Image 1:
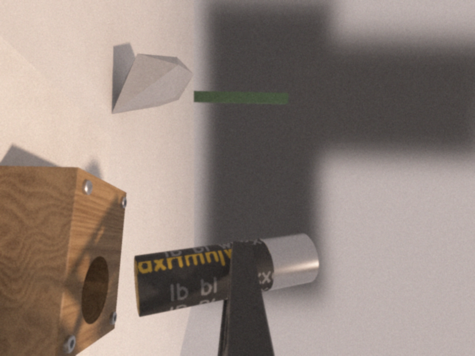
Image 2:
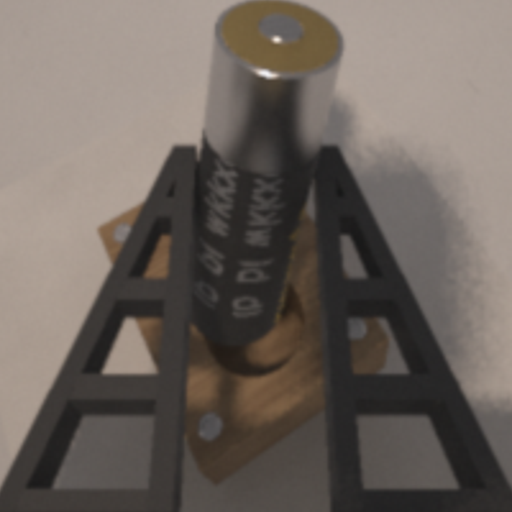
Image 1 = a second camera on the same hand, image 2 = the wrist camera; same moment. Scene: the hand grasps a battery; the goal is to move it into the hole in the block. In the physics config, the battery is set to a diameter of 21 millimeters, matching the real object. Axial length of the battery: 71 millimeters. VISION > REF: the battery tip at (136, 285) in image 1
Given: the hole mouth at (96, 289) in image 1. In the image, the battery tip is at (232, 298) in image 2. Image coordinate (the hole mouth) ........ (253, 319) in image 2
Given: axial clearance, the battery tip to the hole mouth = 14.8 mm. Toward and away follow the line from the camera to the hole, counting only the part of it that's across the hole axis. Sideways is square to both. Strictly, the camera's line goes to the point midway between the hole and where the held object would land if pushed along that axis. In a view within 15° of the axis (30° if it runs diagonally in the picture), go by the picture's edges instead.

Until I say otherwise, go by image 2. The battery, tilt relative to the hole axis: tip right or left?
left

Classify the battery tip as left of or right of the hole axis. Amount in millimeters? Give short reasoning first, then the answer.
Tip at (232, 298), hole at (253, 319)
Gap along the axis ≈ 14.8 mm
Pushed straight in, it lands at (240, 319)
Its miss has a component of 12.3 px left
Scale that way ≈ 4.48 px/mm
Offset = 12.3 / 4.48 = 2.7 mm
Final answer: left, 2.7 mm

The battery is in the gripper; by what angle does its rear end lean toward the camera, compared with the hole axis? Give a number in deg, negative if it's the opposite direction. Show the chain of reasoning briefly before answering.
Tip at (232, 298)
50 mm back along its center line: (263, 125)
If it were straight, that would be at (196, 198)
The difference has a component of 53.9 px away from the camera
At about 5.47 px/mm, that's 53.9 / 5.47 = 9.9 mm
Its rear end leans asin(9.9 / 50) = 11° that way, so its tip points toward the camera
Final answer: -11

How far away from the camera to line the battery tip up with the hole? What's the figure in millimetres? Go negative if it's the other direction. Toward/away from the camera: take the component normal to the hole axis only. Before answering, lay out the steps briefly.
Image 2: tip at (232, 298), hole at (253, 319)
Image 1: tip at (136, 285), hole at (96, 289)
Let g be the gap along the axis, d the offset away from image 2's camera, and s the offset to the right in image 2
s ≈ -2.7 mm
In image 2 it looks 5.2 mm out along the axis: 0.28 g + 0.96 d + 0.03 s = 5.2
In image 1 it looks 12.8 mm out along the axis: 0.93 g + 0.01 d + 0.36 s = 12.8
Solving: g = 14.8 mm, d = 1.2 mm
Final answer: -1.2
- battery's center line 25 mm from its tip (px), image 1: (204, 274)
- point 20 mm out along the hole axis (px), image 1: (152, 289)
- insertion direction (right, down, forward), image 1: [-1.00, -0.02, -0.01]
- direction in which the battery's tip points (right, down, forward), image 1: [-0.93, 0.06, -0.36]
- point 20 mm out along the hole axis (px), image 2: (244, 291)
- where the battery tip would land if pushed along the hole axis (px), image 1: (94, 285)

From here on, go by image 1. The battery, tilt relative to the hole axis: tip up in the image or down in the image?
down
